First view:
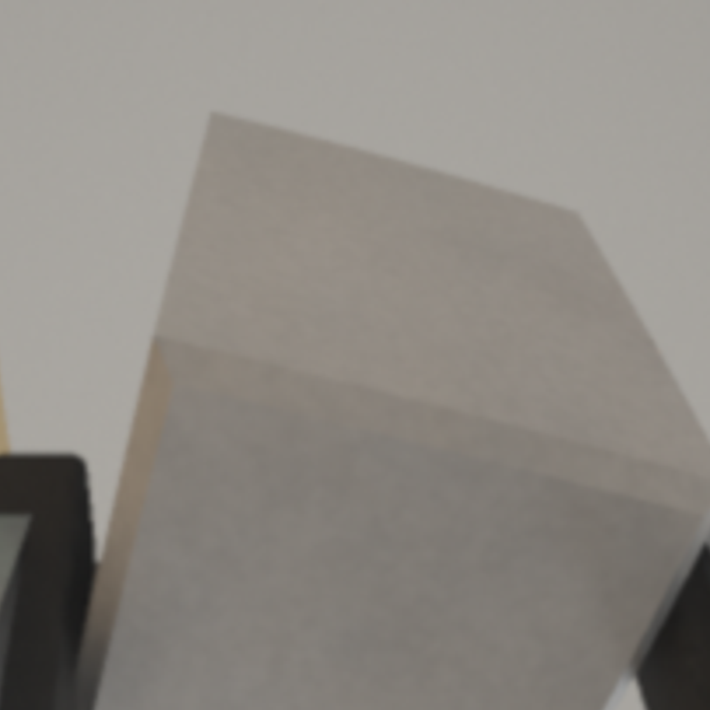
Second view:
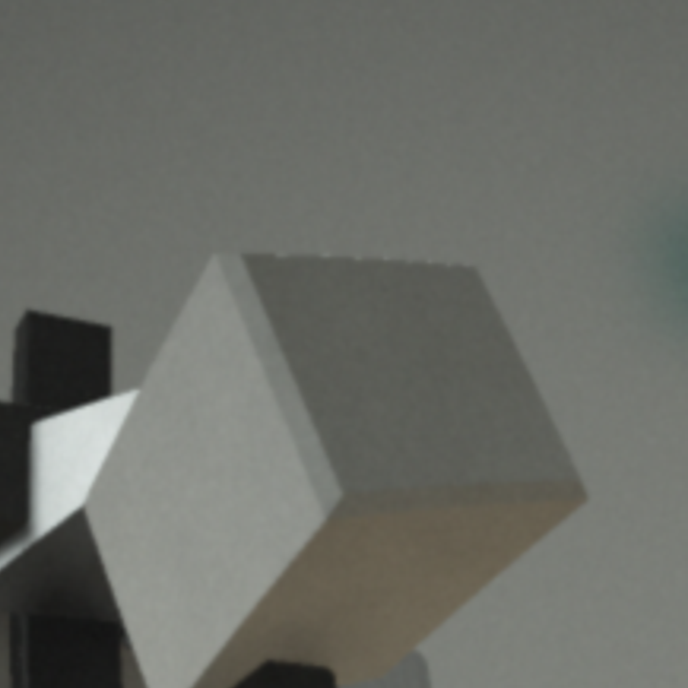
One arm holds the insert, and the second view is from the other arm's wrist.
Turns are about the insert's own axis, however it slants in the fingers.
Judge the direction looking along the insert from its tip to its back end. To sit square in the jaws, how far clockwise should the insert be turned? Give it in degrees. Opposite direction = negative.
15
